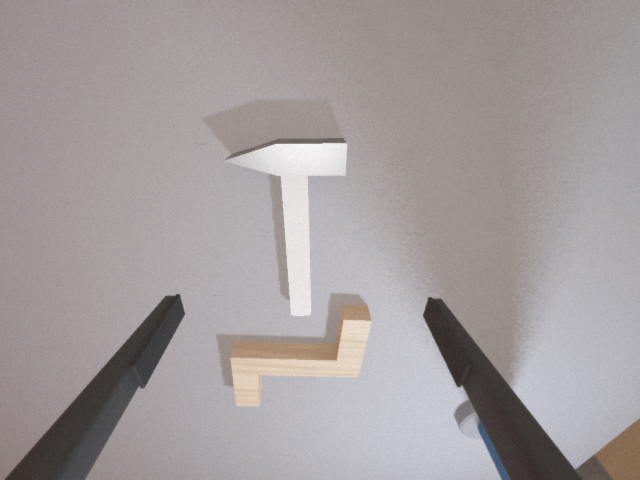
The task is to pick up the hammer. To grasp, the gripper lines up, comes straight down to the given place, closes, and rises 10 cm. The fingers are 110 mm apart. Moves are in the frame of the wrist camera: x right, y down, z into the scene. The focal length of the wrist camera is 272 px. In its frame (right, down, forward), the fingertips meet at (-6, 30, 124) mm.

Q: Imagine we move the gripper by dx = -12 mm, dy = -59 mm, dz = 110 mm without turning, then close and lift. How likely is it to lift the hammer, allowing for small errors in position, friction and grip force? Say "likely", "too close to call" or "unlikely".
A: likely

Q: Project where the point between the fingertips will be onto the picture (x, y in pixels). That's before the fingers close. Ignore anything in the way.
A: (298, 205)
